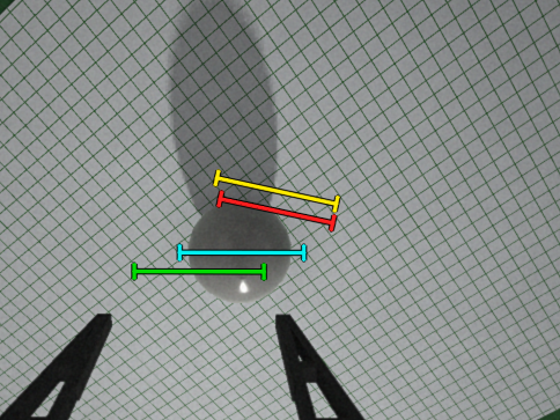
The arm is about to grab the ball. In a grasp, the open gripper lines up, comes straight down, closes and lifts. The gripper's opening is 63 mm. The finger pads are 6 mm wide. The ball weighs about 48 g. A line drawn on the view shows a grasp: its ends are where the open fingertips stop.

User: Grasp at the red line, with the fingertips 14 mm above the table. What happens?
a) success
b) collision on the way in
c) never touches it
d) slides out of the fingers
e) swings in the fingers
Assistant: b
